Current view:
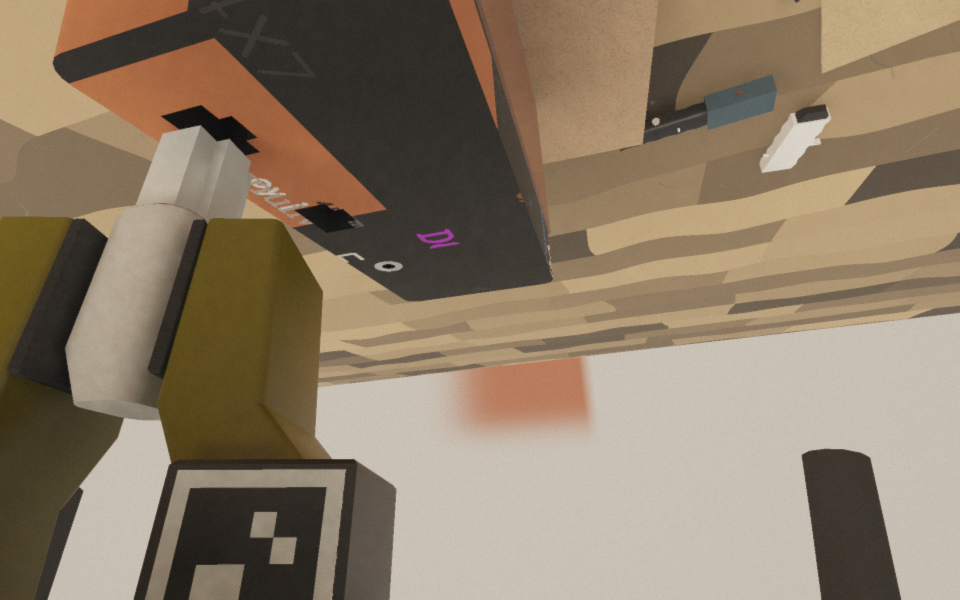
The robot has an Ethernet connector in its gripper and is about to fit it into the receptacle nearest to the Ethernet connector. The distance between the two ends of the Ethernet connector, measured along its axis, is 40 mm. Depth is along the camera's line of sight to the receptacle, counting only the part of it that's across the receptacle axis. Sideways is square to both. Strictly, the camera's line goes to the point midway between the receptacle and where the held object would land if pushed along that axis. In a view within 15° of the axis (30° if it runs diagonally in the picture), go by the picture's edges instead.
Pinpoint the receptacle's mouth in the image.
[213, 135]
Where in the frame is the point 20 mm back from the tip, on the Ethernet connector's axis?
[176, 265]
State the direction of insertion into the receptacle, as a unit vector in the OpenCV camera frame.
[-0.06, -0.96, 0.28]
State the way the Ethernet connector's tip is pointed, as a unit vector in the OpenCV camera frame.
[-0.01, -0.90, 0.44]
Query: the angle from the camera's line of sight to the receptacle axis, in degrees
57
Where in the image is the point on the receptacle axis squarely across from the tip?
[211, 149]
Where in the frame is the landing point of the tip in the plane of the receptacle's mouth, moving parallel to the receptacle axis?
[212, 141]
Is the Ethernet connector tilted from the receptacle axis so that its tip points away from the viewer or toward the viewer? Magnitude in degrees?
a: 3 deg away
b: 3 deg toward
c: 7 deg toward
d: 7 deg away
d
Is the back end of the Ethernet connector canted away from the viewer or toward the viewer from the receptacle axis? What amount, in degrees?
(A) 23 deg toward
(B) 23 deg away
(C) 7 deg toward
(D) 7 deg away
C
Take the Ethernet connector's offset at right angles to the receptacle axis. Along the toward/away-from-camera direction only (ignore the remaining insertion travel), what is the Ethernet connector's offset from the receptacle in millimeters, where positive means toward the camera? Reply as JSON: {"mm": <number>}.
{"mm": -1.8}
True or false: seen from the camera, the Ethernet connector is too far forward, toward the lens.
False
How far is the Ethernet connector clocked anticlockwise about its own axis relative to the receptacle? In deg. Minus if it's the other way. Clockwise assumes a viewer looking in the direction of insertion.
-2
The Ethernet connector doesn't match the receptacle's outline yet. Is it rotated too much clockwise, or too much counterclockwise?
It's rotated too much clockwise.
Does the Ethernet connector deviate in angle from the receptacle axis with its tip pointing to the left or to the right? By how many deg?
8 deg right
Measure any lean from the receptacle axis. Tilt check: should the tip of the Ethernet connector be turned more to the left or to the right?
left
